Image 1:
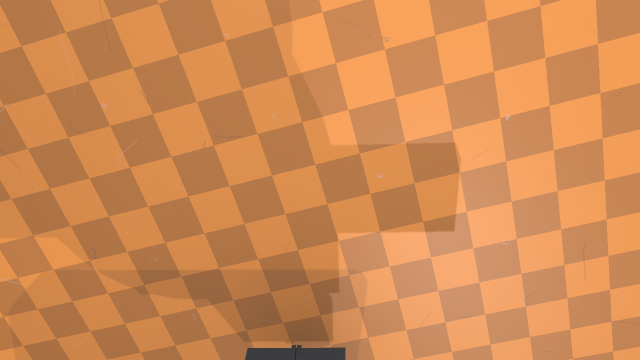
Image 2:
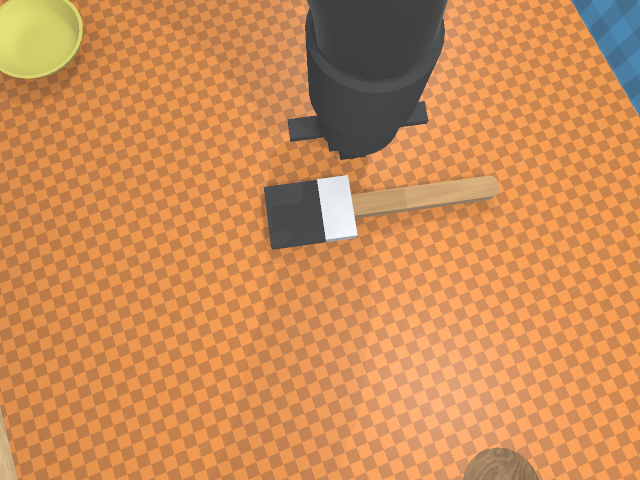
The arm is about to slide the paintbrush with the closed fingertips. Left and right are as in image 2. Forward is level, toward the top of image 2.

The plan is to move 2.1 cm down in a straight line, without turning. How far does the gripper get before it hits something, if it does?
About 1.0 cm
